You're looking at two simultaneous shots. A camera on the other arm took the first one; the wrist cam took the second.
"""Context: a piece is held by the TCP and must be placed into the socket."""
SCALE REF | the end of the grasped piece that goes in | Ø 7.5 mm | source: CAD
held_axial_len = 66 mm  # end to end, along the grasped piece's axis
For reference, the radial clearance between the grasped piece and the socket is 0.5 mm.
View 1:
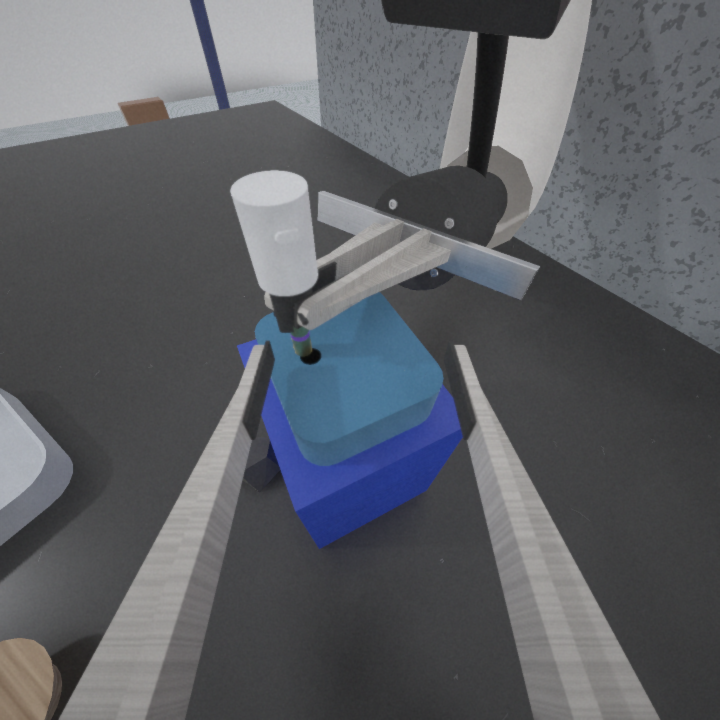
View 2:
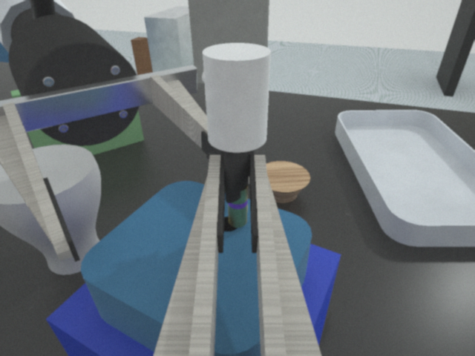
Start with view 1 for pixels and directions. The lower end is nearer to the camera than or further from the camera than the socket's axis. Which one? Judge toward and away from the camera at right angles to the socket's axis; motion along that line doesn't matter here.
further
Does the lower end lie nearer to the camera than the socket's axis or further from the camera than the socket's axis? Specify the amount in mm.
3.0 mm further
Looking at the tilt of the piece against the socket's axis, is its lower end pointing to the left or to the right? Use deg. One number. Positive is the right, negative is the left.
1
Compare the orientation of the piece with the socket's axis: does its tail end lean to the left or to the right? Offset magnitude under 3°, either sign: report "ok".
ok
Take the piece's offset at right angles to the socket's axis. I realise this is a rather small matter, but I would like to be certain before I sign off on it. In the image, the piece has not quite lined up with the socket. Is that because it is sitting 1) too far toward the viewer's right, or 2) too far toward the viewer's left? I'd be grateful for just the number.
2
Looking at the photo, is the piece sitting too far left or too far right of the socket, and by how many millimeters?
Too far left, 2.5 mm
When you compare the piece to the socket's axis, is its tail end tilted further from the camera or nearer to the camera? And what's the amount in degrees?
0°
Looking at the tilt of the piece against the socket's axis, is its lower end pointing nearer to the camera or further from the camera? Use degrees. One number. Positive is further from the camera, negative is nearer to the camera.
0
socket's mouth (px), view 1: (310, 356)
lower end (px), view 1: (303, 349)
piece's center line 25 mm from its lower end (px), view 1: (294, 305)
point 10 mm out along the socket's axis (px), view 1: (308, 340)
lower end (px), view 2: (237, 221)
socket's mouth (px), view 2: (228, 223)
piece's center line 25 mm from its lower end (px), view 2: (237, 169)
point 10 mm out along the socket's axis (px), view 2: (227, 204)
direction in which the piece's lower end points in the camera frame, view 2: [0.01, 0.82, 0.57]
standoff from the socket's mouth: 1.3 mm
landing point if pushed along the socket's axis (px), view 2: (237, 223)
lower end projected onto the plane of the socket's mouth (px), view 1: (303, 351)
